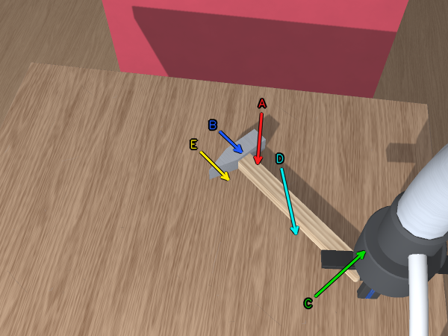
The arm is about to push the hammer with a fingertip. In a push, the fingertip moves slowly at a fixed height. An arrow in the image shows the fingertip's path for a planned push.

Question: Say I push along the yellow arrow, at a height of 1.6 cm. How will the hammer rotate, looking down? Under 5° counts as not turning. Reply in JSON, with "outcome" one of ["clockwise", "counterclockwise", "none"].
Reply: {"outcome": "counterclockwise"}
